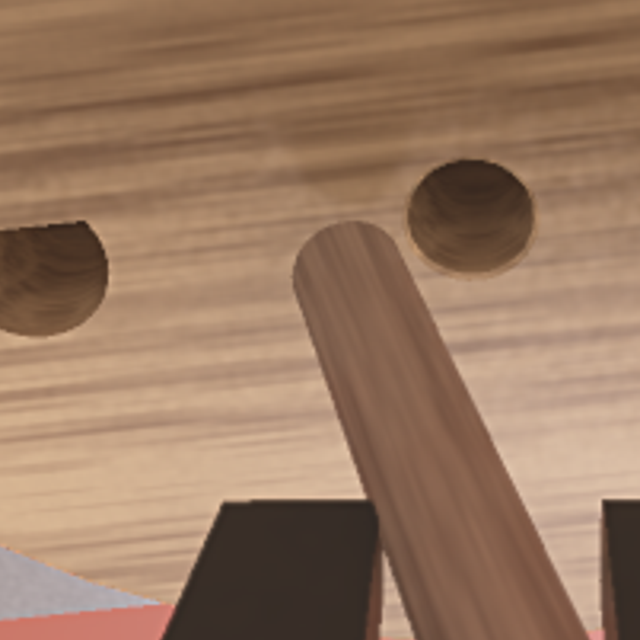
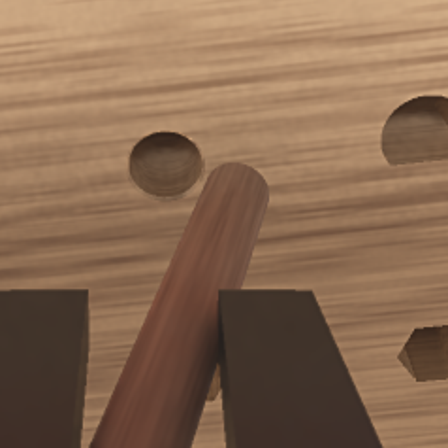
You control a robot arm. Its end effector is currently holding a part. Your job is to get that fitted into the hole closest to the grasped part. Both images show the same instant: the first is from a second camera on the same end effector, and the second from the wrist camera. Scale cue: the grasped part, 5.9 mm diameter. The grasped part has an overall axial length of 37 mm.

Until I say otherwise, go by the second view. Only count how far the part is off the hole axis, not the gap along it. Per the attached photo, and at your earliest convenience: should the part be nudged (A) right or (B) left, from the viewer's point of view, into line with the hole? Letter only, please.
B
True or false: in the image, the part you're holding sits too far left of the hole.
False
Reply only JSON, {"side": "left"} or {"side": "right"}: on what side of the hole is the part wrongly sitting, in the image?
{"side": "right"}
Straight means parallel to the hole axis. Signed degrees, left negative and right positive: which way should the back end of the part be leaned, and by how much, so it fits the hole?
+15.8°
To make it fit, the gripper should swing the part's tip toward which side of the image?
Left
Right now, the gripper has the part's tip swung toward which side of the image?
Right
